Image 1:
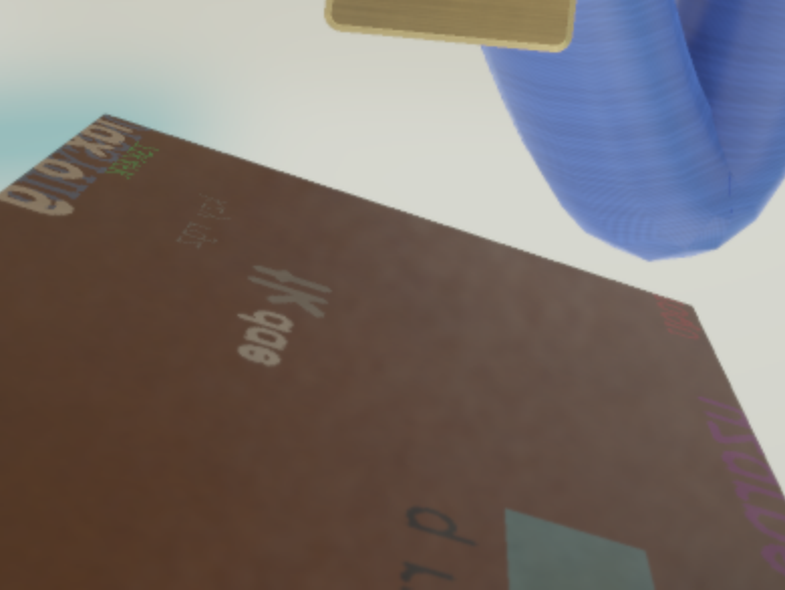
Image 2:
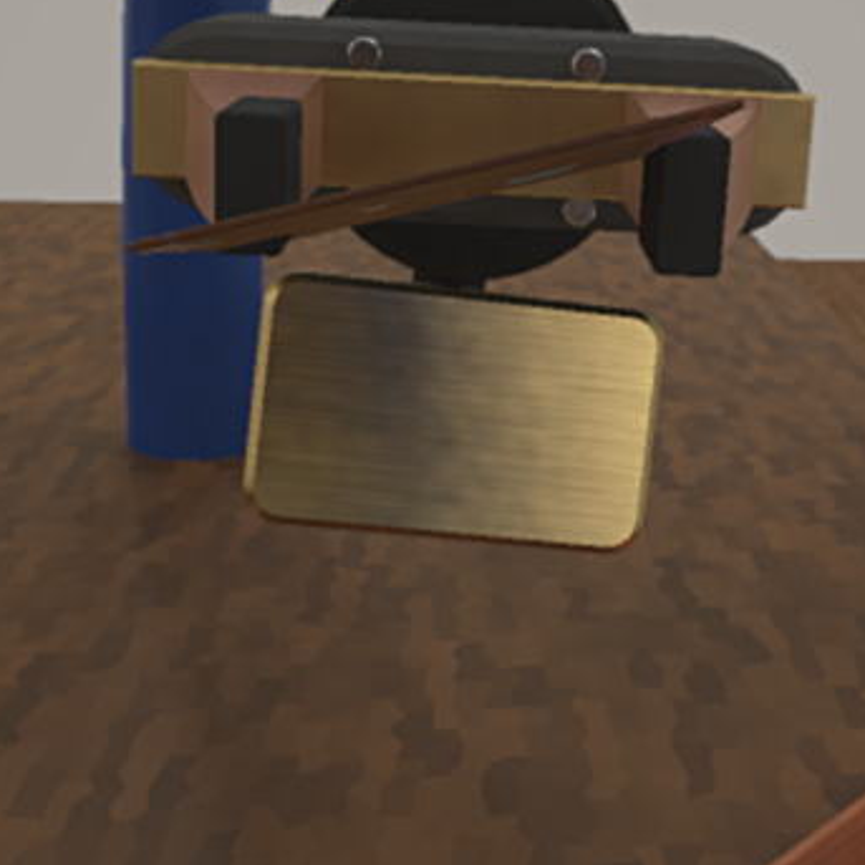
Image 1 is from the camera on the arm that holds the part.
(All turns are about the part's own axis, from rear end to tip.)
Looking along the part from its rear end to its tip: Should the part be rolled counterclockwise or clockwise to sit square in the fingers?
counterclockwise

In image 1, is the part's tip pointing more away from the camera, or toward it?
away

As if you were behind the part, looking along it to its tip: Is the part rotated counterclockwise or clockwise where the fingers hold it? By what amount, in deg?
clockwise, 16 degrees

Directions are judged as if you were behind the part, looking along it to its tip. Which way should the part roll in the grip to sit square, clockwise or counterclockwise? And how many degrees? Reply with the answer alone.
counterclockwise, 16 degrees
